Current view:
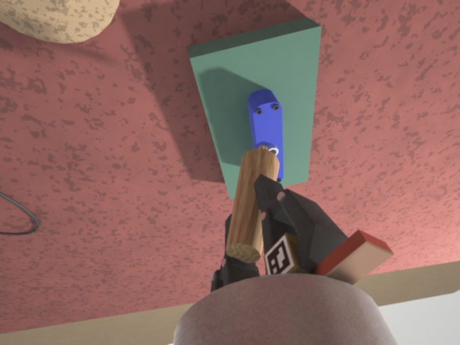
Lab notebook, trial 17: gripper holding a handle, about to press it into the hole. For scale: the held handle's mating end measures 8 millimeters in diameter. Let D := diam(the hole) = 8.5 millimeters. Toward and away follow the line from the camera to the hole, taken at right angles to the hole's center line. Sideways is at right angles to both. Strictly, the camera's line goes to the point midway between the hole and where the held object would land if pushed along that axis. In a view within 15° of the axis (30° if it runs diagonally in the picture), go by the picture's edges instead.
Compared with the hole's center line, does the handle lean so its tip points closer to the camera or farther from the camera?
farther
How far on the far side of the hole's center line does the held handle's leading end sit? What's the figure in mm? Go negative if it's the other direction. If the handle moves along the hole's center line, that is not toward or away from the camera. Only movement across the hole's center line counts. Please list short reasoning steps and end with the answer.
Tip at [262, 148], hole at [272, 152]
Gap along the axis ≈ 9.3 mm
Pushed straight in, it lands at [260, 142]
Its miss has a component of 14.4 px closer to the camera
Scale that way ≈ 0.77 px/mm
Offset = 14.4 / 0.77 = 18.7 mm
So: -18.7
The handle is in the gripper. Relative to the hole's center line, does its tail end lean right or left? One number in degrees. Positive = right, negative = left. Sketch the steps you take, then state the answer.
Tip at [262, 148]
50 mm back along its center line: [255, 186]
If it were straight, that would be at [279, 189]
The difference has a component of 20.5 px left
At about 1.33 px/mm, that's 20.5 / 1.33 = 15.4 mm
Its tail end leans asin(15.4 / 50) = 18° that way, so its tip points right
So: -18
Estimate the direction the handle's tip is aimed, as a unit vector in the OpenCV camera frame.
[0.21, -0.65, 0.73]
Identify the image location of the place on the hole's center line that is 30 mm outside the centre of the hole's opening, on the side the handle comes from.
[281, 174]
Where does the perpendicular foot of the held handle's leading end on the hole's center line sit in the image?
[275, 159]
